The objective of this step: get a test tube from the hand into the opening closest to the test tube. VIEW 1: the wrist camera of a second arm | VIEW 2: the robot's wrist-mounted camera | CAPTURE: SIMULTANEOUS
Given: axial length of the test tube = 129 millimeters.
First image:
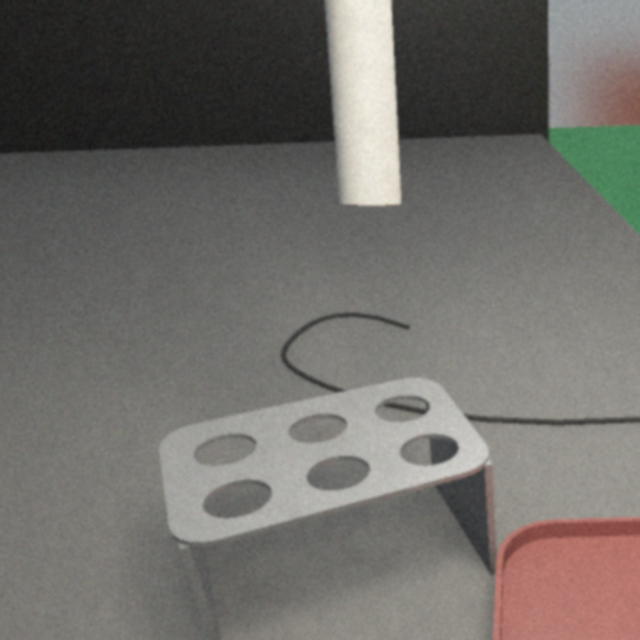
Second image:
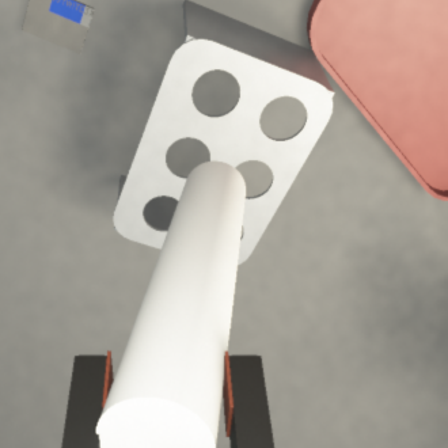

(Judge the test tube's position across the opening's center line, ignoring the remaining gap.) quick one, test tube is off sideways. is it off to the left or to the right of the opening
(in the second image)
to the left

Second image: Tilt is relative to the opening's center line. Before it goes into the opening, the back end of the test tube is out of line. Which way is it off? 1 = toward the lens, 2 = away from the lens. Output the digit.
1

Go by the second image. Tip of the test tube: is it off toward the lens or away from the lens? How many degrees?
Away from the lens, 11°

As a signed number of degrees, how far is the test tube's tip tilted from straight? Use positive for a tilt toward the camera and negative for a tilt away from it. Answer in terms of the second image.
-11°

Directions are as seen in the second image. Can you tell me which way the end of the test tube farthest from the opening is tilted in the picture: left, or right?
Left

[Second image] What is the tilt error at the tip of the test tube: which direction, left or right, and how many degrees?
Right, 7°
